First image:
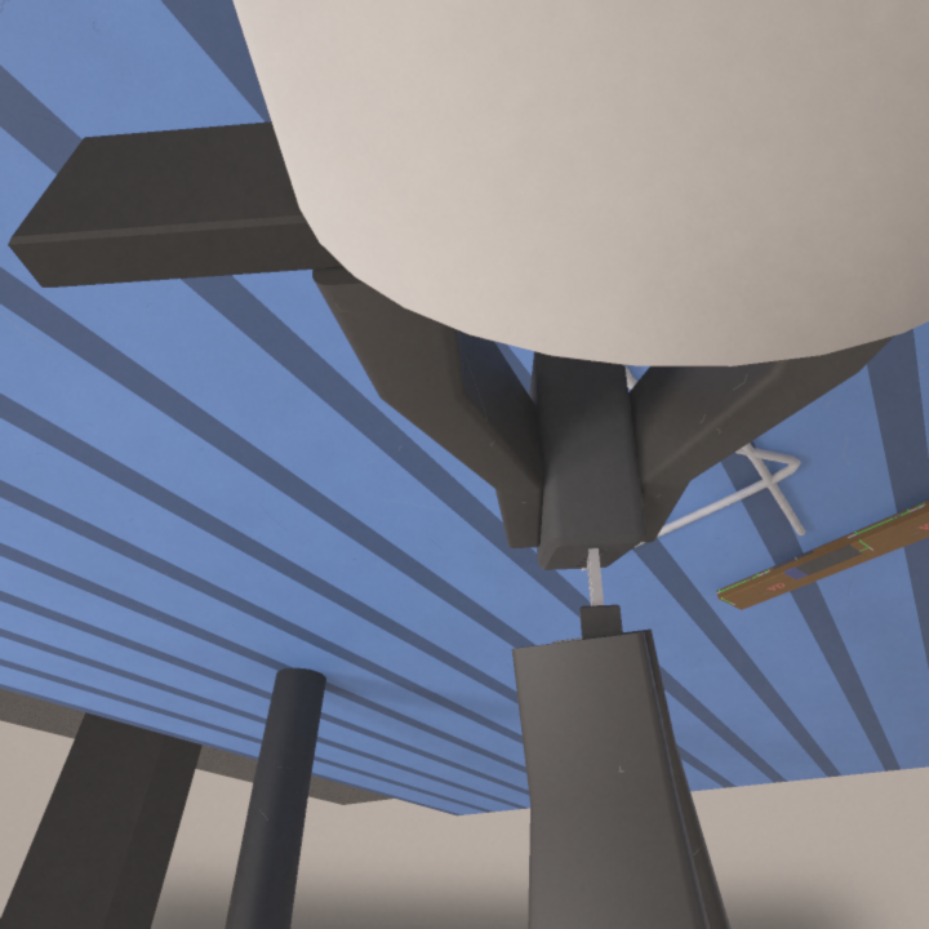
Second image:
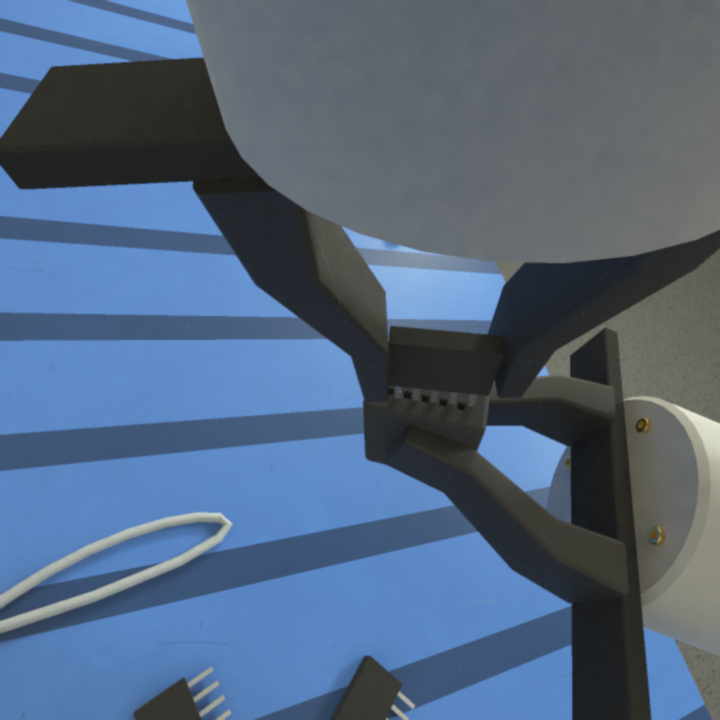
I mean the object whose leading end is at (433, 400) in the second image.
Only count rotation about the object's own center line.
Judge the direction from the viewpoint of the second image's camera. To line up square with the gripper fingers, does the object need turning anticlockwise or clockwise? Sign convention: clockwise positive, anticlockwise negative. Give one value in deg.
-8

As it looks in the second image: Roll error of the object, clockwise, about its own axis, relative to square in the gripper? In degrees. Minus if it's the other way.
8
